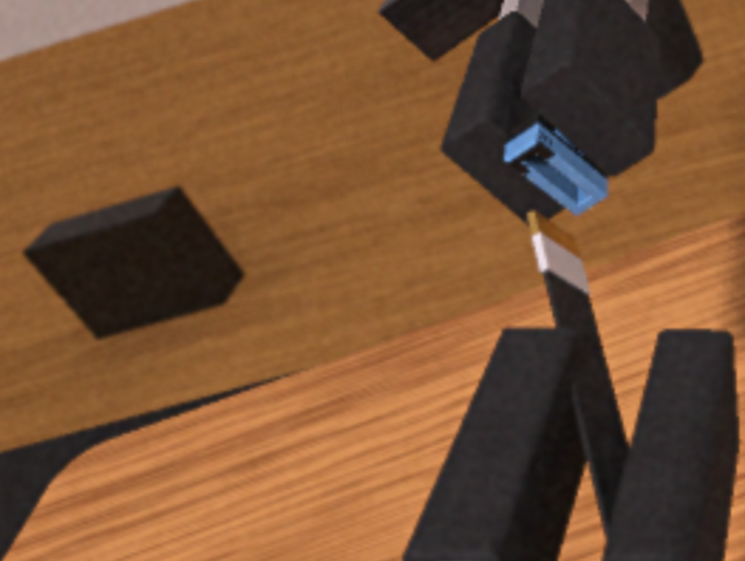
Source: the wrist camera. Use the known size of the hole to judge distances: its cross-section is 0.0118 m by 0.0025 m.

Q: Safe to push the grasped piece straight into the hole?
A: No. Tilt the grasped piece's back end 13° left and 8° closer to the camera, pivoting on its leading end. Twist it 7° counterclockwise, as seen from its back end. Then guide it straight in.
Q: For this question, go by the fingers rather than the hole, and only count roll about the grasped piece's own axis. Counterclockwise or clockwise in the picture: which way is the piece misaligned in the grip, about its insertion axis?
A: counterclockwise
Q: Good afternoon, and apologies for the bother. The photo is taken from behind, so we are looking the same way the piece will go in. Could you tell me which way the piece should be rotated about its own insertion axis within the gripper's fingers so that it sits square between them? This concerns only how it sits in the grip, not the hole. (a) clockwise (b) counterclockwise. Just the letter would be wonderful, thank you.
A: a
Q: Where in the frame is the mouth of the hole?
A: [557, 180]
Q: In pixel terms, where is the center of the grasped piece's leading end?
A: [552, 226]
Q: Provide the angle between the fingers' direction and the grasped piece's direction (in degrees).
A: 31
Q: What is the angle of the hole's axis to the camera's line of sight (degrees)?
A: 42
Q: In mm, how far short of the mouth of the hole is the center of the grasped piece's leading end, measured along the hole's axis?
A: 10.3 mm
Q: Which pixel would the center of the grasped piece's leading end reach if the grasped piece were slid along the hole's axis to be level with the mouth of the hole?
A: [554, 178]
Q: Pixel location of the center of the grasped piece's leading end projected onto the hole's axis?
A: [554, 228]
